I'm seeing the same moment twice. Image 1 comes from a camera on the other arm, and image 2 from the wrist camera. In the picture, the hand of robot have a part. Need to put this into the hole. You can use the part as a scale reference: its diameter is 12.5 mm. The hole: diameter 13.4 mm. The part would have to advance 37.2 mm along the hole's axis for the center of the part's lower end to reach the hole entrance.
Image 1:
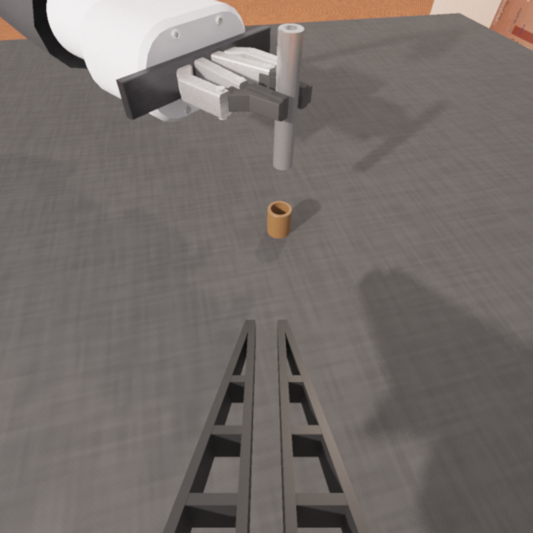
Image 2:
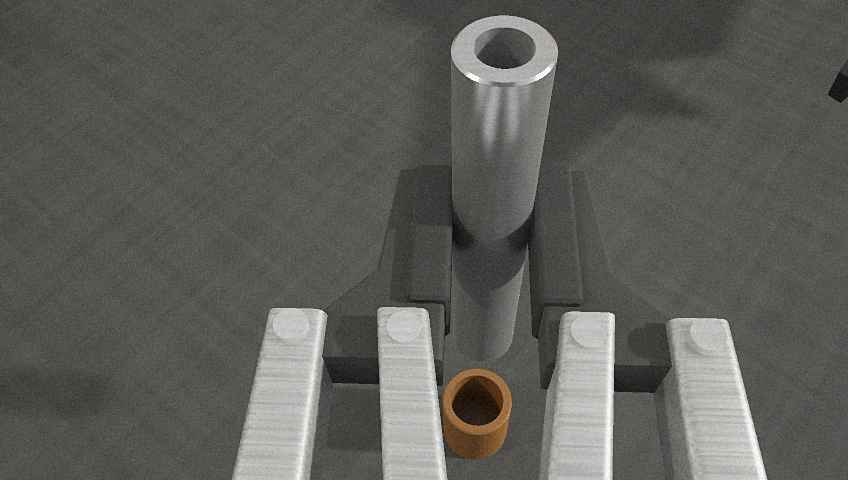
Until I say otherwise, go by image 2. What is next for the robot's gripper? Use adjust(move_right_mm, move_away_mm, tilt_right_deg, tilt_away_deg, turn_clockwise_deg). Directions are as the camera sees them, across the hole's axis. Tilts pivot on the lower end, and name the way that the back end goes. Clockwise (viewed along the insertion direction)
adjust(-0.2, -0.4, 0, 0, 0)
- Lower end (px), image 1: (282, 164)
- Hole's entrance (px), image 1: (279, 208)
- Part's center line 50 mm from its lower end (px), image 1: (287, 82)
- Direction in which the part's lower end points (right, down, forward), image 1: [-0.02, 0.64, 0.77]
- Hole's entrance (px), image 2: (477, 400)
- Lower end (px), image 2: (482, 334)
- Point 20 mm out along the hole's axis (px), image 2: (479, 368)
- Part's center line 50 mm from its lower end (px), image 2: (494, 183)
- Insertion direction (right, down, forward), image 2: [0.03, 0.56, 0.83]
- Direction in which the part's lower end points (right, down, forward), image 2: [0.03, 0.56, 0.83]
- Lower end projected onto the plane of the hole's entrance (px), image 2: (477, 398)
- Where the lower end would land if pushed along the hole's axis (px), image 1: (280, 209)
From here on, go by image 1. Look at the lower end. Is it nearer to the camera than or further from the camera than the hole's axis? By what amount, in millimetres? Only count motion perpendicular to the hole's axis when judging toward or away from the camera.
0 mm
